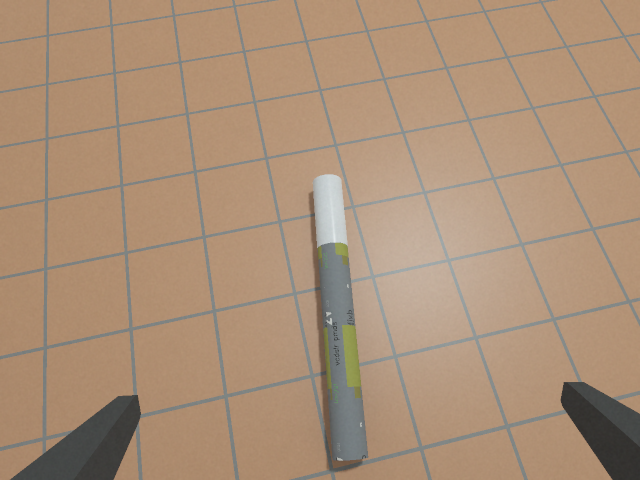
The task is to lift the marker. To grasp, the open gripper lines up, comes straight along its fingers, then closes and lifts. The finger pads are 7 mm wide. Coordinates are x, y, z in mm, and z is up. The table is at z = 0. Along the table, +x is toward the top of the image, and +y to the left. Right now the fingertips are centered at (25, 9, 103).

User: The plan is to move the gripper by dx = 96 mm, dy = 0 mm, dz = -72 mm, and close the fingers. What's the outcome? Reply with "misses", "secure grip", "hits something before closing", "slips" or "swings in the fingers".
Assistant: misses
